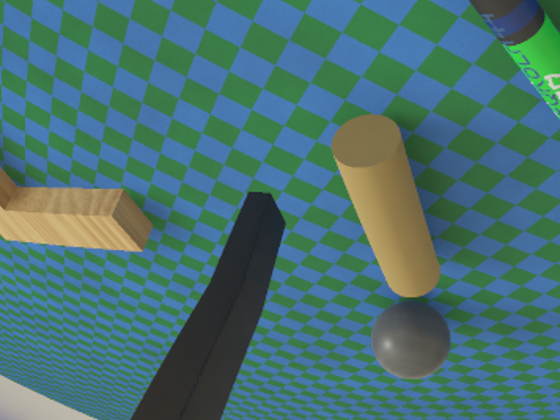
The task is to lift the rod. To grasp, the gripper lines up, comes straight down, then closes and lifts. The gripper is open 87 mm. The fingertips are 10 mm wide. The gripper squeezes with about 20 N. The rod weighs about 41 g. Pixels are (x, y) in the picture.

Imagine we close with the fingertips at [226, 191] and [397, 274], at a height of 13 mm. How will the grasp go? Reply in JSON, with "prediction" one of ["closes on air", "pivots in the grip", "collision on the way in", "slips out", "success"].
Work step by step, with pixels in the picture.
Way in: a finger hits the rod at [409, 297].
Answer: {"prediction": "collision on the way in"}
